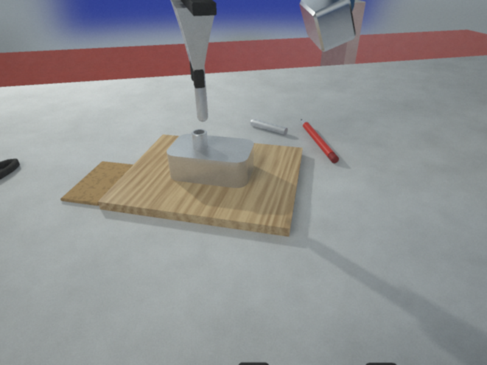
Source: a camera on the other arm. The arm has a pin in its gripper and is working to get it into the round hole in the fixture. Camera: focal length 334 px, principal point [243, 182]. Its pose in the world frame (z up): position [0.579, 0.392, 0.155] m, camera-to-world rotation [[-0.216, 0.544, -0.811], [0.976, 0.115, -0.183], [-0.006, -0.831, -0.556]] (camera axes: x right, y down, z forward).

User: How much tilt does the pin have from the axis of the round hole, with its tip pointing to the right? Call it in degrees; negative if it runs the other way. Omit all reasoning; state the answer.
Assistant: 0
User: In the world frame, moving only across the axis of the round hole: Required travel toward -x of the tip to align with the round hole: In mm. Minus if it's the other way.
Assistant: -2.0
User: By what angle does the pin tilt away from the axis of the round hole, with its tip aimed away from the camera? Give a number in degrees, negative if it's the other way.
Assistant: -2
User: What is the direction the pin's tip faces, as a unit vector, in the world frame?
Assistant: [0.03, 0.02, -1.00]
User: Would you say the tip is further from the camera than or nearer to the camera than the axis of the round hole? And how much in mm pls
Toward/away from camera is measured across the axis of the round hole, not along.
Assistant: 0.8 mm further
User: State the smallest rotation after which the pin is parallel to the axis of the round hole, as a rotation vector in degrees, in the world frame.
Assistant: [-1, 2, 0]
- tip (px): [203, 121]
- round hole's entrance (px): [199, 131]
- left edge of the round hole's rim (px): [193, 132]
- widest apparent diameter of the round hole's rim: 11 px
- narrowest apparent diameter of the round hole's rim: 5 px
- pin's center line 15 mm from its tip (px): [201, 102]
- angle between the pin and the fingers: 2°
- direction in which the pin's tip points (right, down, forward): [0.02, 0.85, 0.53]
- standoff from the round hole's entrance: 8.3 mm
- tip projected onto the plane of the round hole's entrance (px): [203, 131]
